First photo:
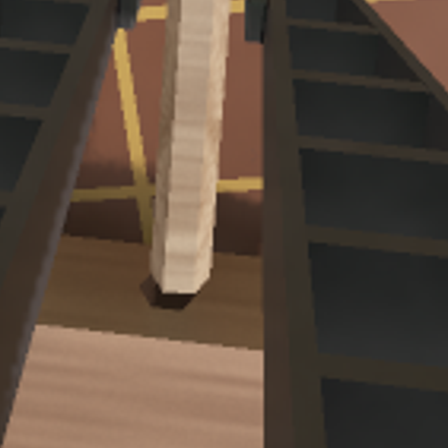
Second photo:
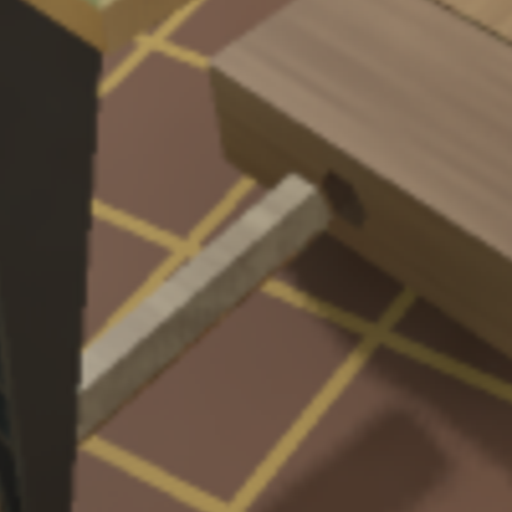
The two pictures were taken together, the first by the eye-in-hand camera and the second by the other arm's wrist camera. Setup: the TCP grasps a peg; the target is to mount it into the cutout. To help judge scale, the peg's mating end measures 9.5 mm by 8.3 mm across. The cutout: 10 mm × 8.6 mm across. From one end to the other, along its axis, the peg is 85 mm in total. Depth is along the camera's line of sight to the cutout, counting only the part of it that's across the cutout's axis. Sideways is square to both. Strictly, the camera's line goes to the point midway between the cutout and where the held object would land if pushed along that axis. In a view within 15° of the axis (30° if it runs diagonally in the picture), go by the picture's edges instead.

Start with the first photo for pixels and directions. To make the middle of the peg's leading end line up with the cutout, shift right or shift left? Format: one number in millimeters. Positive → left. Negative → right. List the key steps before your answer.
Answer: Tip at (180, 274), cutout at (168, 288)
Gap along the axis ≈ 5.1 mm
Pushed straight in, it lands at (177, 300)
Its miss has a component of 9.8 px right
Scale that way ≈ 6.15 px/mm
Offset = 9.8 / 6.15 = 1.6 mm
Answer: 1.6

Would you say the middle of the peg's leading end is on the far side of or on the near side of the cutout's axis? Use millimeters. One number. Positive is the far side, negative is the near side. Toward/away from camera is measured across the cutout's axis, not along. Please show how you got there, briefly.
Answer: The first photo: tip at (180, 274), cutout at (168, 288)
The second photo: tip at (308, 202), cutout at (344, 199)
Let g be the gap along the axis, d the offset away from the first photo's camera, and s the offset to the right in the first photo
s ≈ 1.6 mm
In the first photo it looks 2.2 mm out along the axis: 0.74 g + 0.67 d = 2.2
In the second photo it looks -2.7 mm across the axis (down is positive): 0.66 d - 0.75 s = -2.7
Solving: g = 5.0 mm, d = -2.3 mm
Answer: -2.3

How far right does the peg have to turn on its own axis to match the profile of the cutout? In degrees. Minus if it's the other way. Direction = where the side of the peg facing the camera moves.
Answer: 0

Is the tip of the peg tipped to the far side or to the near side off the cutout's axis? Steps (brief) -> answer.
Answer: Tip at (180, 274)
30 mm back along its center line: (191, 103)
If it were straight, that would be at (195, 109)
The difference has a component of 6.3 px to the far side
At about 3.69 px/mm, that's 6.3 / 3.69 = 1.7 mm
Its rear end leans asin(1.7 / 30) = 3° that way, so its tip points to the near side
Answer: Near side
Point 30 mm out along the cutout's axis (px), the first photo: (183, 128)
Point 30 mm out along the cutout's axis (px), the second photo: (185, 322)
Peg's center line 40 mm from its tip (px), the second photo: (96, 386)
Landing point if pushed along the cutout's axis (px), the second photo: (334, 182)
